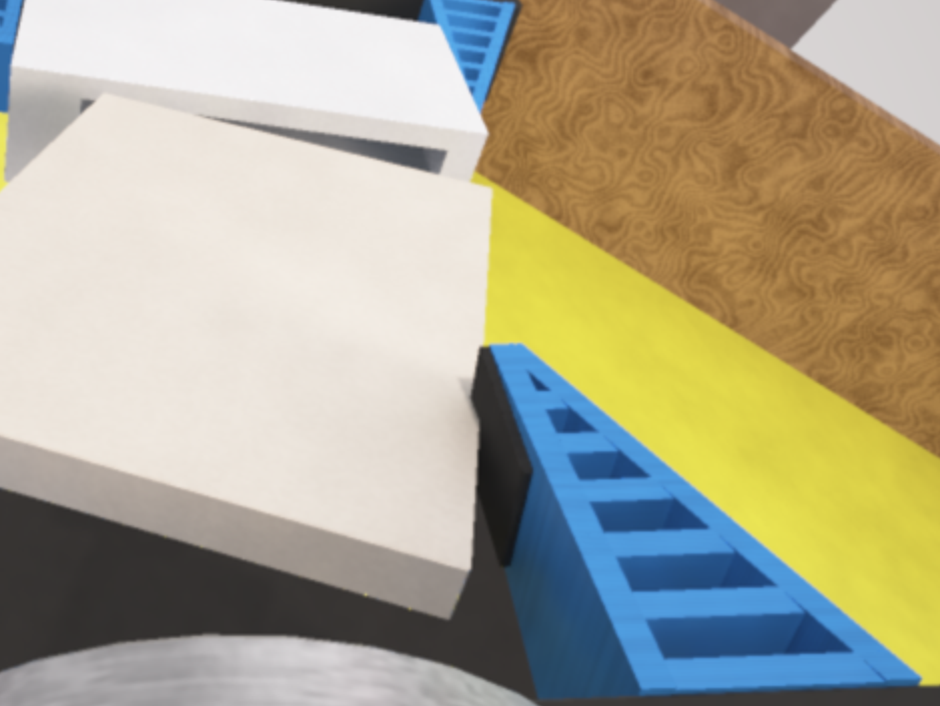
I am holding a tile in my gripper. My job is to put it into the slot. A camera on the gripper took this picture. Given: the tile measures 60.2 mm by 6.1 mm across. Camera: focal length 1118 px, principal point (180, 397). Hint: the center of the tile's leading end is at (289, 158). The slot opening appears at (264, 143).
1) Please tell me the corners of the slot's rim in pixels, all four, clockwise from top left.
(81, 98), (448, 150), (435, 185), (77, 136)

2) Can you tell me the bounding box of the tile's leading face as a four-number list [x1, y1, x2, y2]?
[100, 92, 492, 225]

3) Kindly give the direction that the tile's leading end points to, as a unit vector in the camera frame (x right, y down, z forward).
[0.25, -0.51, 0.82]

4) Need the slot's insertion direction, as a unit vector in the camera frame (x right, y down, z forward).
[-0.02, -0.67, 0.75]

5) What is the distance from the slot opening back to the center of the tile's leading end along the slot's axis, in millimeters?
13.9 mm

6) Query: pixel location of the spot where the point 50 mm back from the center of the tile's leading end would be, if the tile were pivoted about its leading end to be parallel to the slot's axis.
(327, 372)

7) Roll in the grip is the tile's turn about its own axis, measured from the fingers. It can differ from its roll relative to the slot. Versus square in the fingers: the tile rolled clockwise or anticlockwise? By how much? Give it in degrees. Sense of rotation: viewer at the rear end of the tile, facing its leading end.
clockwise, 12°

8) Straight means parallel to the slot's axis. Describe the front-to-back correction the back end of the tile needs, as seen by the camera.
Leaning away from the camera

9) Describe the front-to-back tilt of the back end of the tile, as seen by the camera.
Leaning toward the camera

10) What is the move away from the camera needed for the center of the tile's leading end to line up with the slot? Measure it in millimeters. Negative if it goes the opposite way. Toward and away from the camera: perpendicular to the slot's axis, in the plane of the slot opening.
4.6

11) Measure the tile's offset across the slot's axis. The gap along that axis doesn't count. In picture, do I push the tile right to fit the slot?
No

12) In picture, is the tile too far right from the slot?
Yes

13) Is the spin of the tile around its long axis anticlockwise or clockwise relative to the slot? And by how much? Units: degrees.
anticlockwise, 1°
